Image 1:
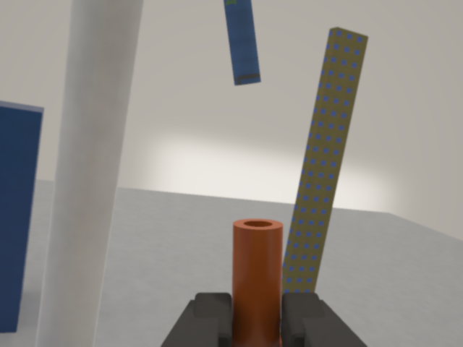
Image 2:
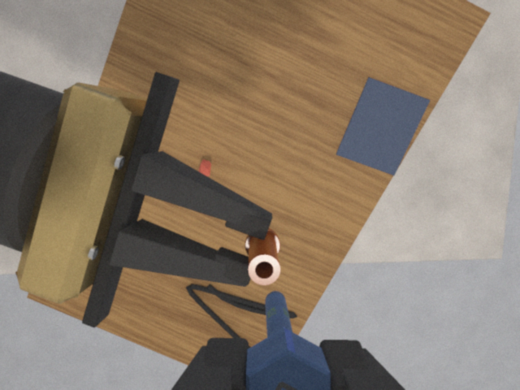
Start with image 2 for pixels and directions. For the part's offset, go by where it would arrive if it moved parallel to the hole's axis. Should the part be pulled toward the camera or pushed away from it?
pushed
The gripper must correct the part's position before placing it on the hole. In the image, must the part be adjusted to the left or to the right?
To the left
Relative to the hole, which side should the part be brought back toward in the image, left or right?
Left
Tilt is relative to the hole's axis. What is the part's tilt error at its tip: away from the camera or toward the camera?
The tip is off by 9° away from the camera.
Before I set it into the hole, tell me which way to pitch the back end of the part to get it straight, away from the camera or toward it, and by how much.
Away from the camera by 9°
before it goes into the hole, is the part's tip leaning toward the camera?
no
